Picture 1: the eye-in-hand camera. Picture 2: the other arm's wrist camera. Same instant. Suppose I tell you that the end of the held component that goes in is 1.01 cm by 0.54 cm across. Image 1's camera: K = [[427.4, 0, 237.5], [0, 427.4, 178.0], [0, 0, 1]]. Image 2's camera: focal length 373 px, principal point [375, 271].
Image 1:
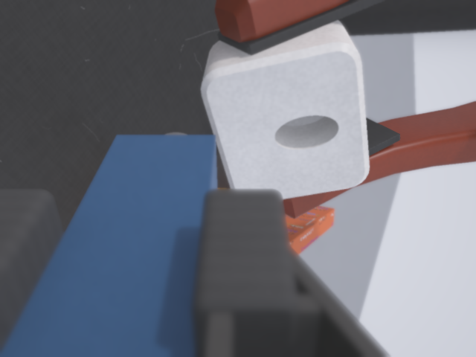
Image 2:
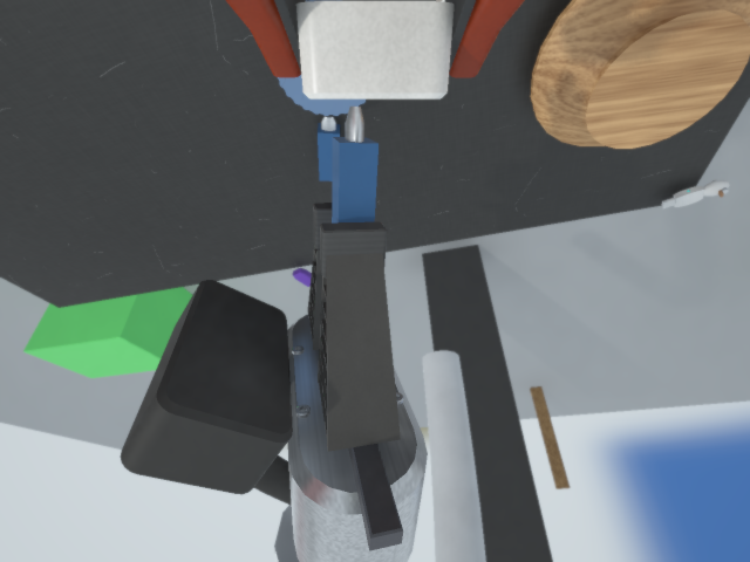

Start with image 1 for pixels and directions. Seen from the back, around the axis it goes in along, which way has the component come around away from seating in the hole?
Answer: Clockwise
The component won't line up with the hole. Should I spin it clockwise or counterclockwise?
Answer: Spin it 13° counterclockwise.
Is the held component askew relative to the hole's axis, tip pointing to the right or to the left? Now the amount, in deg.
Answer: Left, 2 degrees
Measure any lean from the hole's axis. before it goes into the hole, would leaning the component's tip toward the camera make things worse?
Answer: no
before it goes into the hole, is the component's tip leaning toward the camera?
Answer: no
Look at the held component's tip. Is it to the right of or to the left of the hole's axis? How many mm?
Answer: Left, 23.0 mm
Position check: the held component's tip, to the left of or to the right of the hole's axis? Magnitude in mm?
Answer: Left, 23.0 mm
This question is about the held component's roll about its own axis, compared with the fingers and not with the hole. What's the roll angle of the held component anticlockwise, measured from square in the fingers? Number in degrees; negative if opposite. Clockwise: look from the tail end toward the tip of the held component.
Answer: 0
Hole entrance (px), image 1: [306, 133]
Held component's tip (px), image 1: [176, 139]
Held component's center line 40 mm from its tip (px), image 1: [125, 332]
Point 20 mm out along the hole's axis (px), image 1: [320, 203]
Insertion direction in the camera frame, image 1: [0.03, -0.59, 0.81]
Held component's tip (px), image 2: [355, 106]
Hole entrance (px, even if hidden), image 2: [374, 96]
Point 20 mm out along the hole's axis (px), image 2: [375, 185]
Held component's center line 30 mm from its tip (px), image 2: [352, 209]
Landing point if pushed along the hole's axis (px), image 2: [355, 93]
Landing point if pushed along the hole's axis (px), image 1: [179, 130]
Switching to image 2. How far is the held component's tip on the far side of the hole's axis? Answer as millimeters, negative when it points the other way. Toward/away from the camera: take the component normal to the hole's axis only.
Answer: 22.4
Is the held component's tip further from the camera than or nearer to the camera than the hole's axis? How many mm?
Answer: Further, 22.4 mm
